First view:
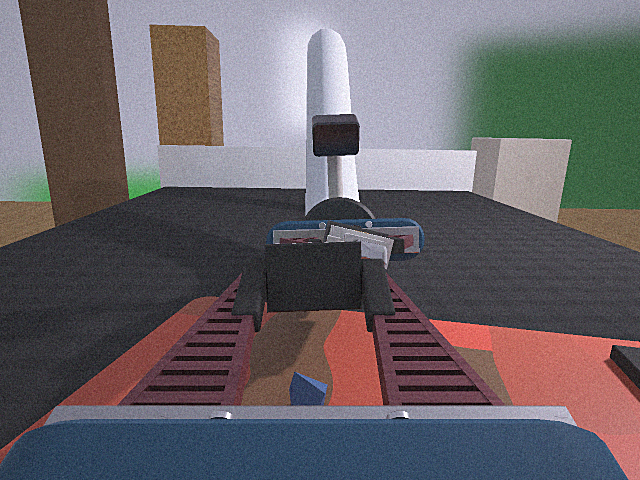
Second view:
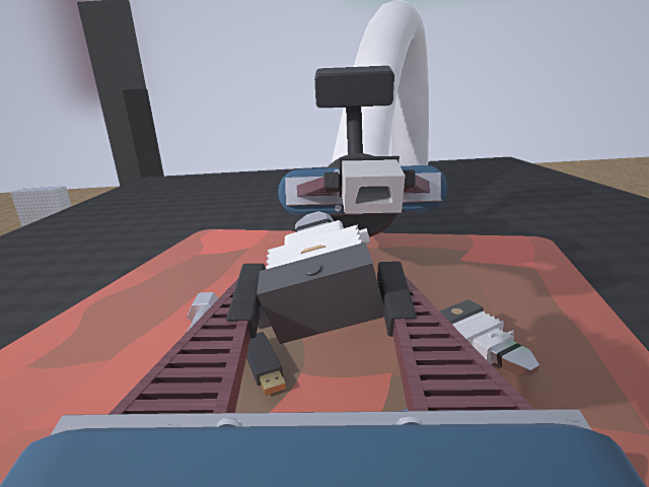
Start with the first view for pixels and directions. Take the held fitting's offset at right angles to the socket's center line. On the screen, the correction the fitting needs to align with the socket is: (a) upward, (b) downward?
(b) downward

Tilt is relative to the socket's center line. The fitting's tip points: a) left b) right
b

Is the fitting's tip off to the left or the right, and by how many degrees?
The right, 2.7°

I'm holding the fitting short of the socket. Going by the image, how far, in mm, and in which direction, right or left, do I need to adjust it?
29.6 mm, left

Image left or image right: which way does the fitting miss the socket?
Image right
